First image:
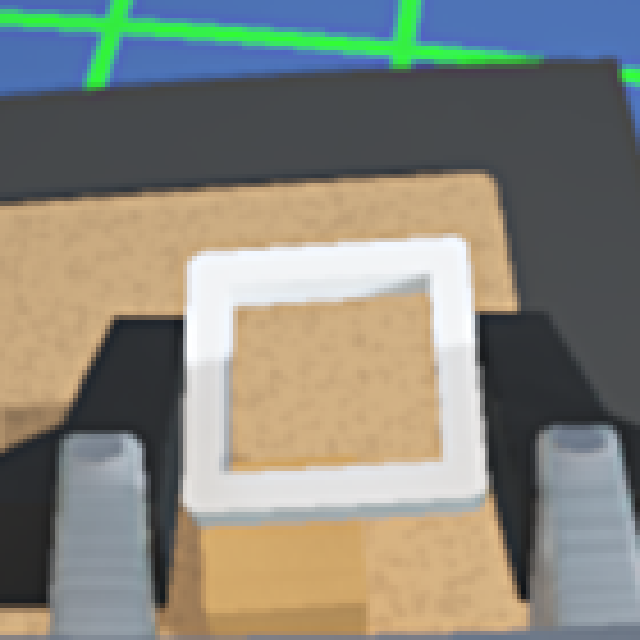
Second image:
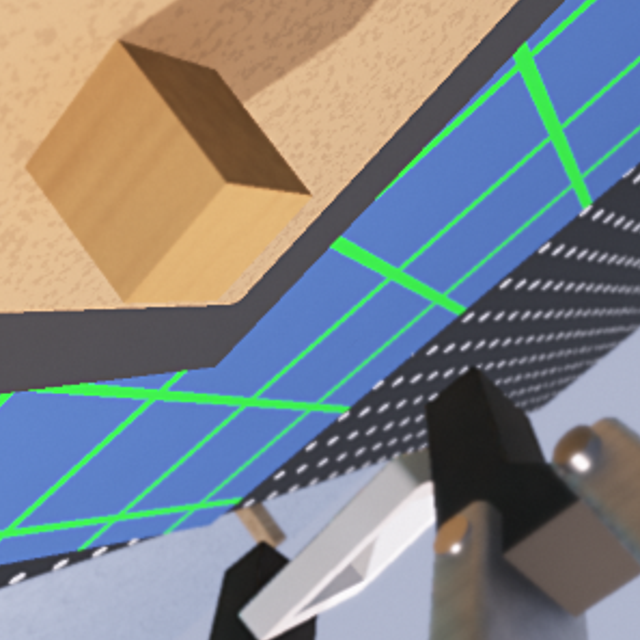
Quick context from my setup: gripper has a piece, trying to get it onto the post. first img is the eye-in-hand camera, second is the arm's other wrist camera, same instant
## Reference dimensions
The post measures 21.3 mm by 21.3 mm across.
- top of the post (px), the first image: x=281, y=532
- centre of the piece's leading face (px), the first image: x=333, y=388
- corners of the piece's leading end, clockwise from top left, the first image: x=197, y=277, x=465, y=259, x=486, y=512, x=191, y=528
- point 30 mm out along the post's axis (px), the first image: x=269, y=434
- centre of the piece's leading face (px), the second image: x=362, y=519
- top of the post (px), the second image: x=221, y=248
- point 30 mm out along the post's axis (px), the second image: x=356, y=427
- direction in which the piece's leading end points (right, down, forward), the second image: [-0.64, -0.75, 0.16]
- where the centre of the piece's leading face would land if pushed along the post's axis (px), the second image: x=189, y=285
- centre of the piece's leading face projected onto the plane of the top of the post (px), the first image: x=337, y=526
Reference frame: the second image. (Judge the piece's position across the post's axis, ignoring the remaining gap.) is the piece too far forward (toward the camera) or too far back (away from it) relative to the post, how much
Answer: too far back, 3.5 mm
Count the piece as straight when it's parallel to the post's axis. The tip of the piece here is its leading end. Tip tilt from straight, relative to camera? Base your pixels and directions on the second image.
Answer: 2° away from the camera.
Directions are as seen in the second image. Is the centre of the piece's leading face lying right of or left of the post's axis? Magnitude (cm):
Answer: left, 0.65 cm
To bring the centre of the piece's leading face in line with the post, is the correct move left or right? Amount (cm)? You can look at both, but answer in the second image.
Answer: right, 0.65 cm
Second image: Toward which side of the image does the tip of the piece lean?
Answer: Left
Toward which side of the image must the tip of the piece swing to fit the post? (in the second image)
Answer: Right
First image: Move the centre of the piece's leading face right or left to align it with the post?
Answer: left
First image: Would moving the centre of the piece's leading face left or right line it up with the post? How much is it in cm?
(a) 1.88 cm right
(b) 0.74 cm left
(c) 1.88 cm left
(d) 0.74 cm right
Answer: b
